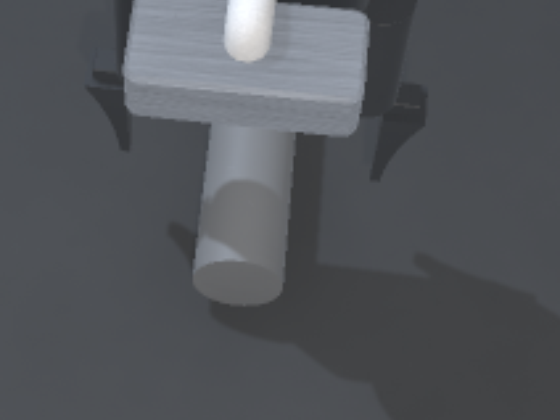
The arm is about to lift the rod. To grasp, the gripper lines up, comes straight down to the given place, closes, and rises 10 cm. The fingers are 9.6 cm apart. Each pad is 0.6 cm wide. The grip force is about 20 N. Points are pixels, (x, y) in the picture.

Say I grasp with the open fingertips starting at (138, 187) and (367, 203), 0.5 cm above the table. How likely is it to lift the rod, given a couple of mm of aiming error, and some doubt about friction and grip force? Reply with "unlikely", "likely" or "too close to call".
likely
